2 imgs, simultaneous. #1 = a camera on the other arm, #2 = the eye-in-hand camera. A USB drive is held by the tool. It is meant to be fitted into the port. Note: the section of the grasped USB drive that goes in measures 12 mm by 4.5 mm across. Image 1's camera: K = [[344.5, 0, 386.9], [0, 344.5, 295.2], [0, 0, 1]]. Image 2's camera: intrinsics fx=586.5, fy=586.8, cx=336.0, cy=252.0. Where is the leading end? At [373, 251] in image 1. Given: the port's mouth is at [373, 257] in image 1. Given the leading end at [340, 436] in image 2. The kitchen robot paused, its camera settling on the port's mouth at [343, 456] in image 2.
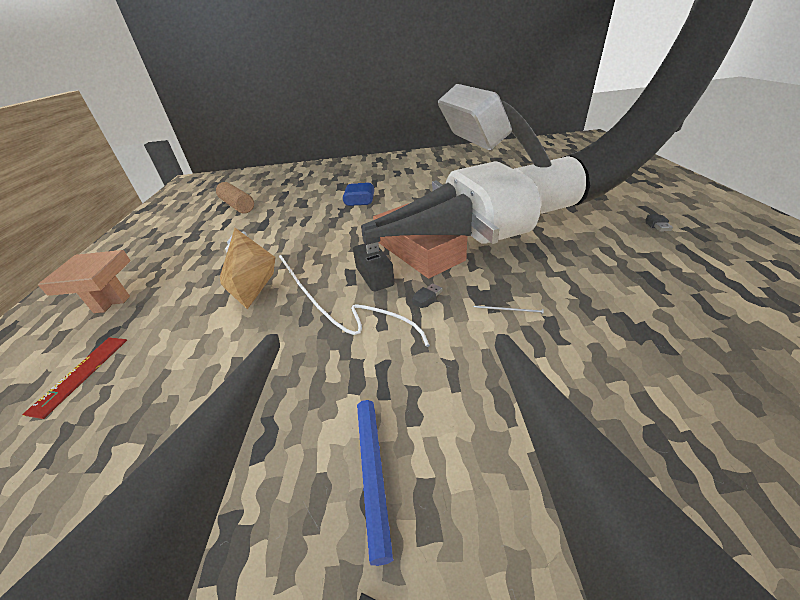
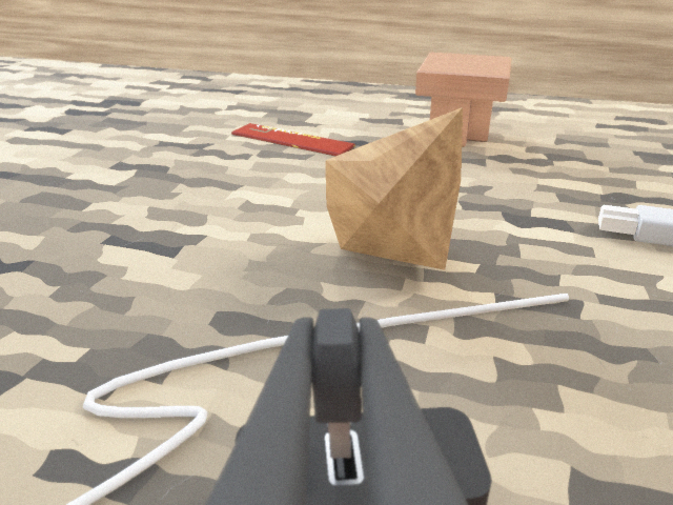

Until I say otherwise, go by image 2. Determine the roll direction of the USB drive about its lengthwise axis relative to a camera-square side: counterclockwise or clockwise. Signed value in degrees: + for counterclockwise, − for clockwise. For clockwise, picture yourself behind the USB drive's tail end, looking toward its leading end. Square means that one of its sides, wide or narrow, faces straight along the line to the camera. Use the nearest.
-2

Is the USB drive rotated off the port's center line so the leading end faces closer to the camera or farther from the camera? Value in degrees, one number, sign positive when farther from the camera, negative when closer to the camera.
0

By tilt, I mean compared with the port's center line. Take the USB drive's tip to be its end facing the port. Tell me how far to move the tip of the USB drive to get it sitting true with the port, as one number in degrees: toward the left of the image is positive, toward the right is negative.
2°

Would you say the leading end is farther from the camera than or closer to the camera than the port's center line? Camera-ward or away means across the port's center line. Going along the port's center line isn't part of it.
closer

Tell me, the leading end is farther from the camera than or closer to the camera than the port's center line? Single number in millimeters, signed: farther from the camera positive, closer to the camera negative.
-0.6

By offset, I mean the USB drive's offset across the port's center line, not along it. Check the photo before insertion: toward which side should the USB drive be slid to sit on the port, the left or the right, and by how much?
The right, 0.7 mm

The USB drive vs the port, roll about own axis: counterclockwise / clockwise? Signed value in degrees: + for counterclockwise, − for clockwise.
-5

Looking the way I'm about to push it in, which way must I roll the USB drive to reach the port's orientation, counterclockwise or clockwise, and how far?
Counterclockwise, 5°.
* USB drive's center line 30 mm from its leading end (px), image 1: [369, 224]
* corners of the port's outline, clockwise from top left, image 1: [366, 258], [377, 254], [379, 257], [368, 260]
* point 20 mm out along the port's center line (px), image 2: [344, 390]
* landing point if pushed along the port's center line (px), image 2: [340, 458]
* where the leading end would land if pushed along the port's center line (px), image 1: [373, 257]
